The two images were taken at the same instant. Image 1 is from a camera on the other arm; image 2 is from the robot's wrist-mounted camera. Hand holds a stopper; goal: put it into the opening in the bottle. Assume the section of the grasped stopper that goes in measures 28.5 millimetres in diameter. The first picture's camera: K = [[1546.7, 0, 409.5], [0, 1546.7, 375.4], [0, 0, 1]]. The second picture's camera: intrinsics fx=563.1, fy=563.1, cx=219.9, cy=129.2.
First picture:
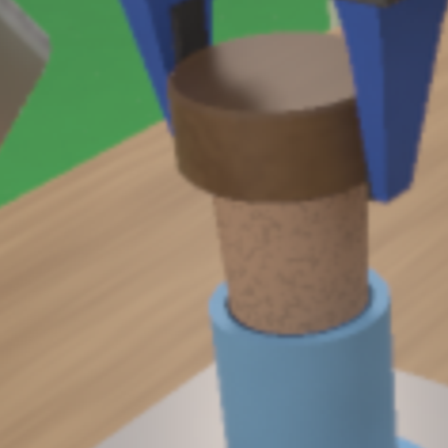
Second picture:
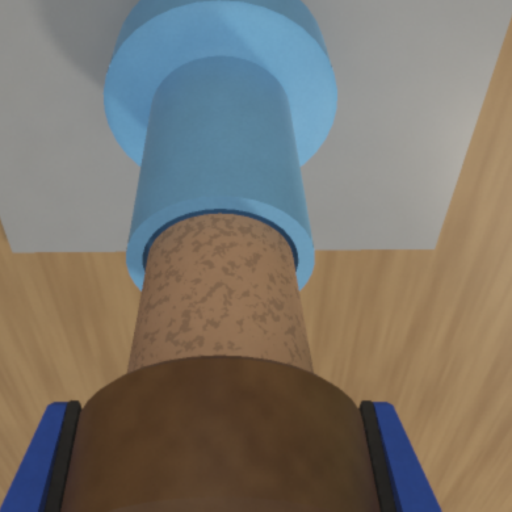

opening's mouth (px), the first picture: [299, 298]
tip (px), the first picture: [299, 298]
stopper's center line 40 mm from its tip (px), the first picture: [282, 102]
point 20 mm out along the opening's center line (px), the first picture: [291, 204]
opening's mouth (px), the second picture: [220, 263]
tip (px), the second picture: [220, 264]
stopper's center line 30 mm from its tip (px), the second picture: [220, 433]
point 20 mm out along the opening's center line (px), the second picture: [220, 365]
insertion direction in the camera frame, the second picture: [0.00, -0.61, 0.79]
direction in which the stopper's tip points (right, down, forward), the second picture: [0.00, -0.61, 0.79]
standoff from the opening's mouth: 0.1 mm
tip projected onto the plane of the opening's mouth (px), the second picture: [220, 263]
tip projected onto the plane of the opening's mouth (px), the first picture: [299, 298]
